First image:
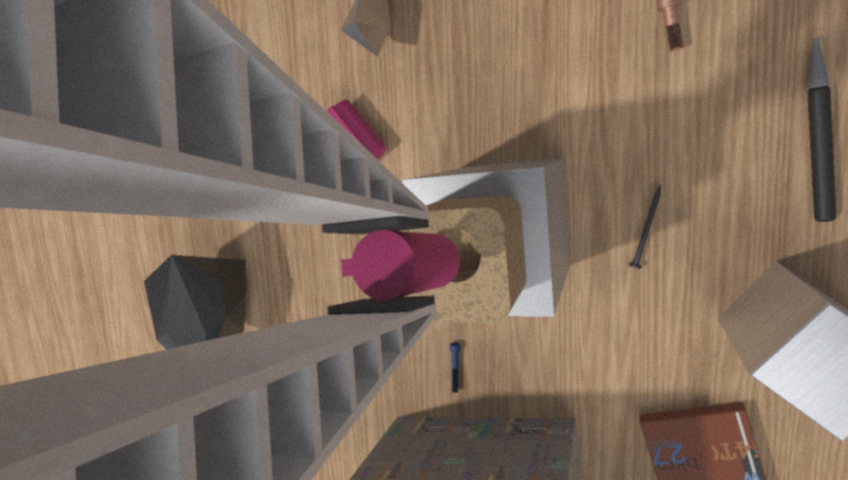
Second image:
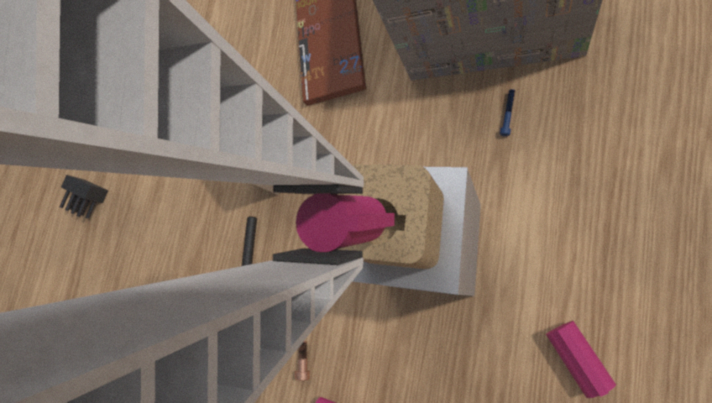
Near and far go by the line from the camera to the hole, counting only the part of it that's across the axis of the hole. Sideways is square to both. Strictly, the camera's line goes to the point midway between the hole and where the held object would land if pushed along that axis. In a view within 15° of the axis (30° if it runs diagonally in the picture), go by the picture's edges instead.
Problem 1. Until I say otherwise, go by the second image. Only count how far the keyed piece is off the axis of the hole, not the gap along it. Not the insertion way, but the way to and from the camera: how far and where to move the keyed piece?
1.7 mm farther from the camera

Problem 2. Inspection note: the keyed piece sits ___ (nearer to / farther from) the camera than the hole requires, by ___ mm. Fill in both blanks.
Nearer to, 1.7 mm

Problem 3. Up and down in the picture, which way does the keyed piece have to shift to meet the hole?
Up

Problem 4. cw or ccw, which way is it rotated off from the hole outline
ccw

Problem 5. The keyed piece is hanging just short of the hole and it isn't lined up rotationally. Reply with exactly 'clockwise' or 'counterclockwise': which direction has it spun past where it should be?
counterclockwise

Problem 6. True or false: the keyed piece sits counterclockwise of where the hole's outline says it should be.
True.

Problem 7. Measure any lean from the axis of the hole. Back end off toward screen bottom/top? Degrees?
Toward screen bottom, 11°

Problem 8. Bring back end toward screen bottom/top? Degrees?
Toward screen top, 11°
